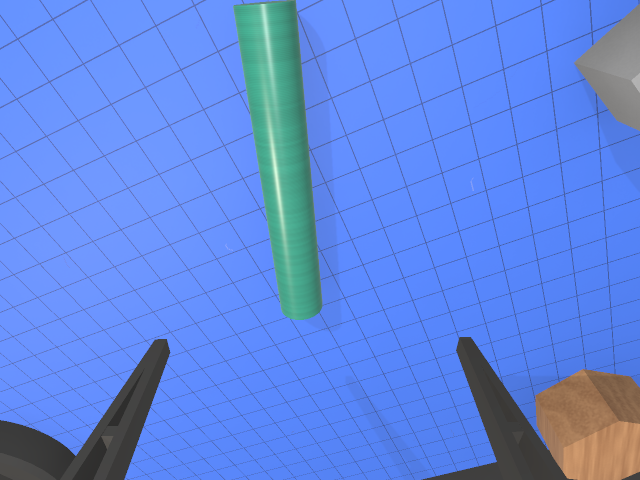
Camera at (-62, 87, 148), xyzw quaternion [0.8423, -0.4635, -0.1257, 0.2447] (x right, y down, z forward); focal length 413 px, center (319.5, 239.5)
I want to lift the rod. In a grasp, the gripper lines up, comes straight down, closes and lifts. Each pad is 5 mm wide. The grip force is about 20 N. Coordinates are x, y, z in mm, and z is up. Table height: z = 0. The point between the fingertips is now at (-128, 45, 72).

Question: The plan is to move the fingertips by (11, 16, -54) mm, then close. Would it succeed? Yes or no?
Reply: No
